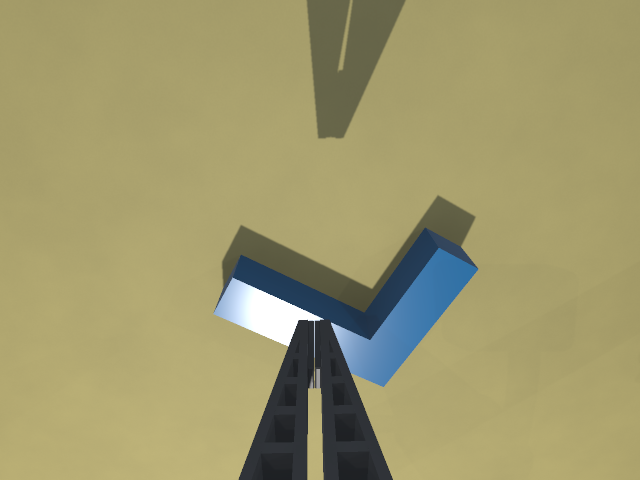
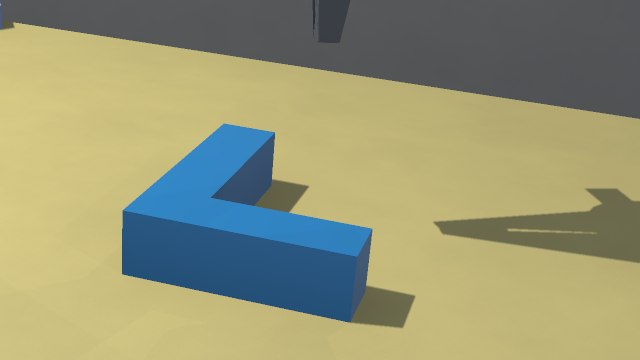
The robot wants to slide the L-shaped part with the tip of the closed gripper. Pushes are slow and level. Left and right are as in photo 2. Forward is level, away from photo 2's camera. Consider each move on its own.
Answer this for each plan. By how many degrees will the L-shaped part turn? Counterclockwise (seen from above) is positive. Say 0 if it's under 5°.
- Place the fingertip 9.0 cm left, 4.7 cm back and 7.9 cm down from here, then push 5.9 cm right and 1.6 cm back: 36
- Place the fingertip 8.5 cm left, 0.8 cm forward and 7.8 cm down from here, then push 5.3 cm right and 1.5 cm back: -22
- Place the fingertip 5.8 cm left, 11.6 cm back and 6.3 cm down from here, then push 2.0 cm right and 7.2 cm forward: 0
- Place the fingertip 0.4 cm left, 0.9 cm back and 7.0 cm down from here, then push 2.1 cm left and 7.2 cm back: -24
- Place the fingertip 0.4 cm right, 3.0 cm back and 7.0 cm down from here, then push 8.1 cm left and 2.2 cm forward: 29
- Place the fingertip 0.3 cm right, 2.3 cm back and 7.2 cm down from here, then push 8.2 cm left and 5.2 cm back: -42
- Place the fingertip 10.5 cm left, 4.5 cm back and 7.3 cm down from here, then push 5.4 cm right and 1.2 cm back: 19
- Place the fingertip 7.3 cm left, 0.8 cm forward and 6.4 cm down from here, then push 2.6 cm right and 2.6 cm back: 0
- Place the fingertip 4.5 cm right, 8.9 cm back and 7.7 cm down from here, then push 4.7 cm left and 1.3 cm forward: -10
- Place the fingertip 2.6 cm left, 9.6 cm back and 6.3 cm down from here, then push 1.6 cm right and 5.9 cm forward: 27
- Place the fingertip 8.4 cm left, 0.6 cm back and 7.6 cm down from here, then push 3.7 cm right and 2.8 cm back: 13
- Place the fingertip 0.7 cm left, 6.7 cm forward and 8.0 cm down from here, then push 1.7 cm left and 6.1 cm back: 0
